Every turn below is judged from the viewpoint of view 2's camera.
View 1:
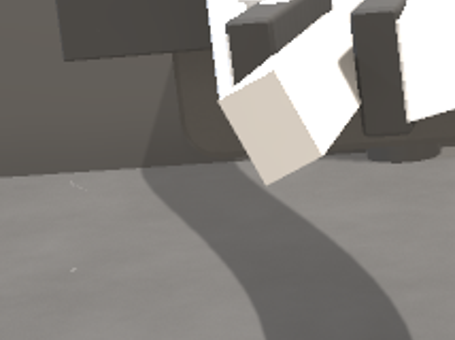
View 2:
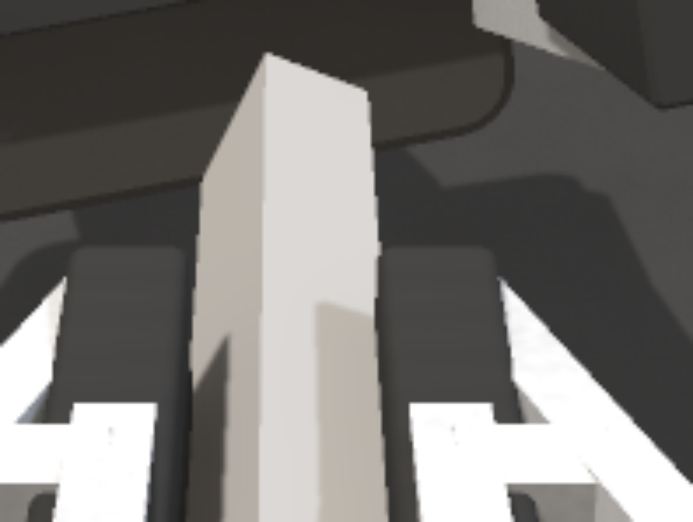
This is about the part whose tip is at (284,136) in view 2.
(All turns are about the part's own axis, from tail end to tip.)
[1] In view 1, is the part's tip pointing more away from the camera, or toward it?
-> Toward
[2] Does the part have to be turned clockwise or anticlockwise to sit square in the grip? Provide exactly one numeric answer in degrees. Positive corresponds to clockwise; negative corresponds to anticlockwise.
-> -24
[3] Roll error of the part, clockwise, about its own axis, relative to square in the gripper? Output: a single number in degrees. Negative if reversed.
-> 24
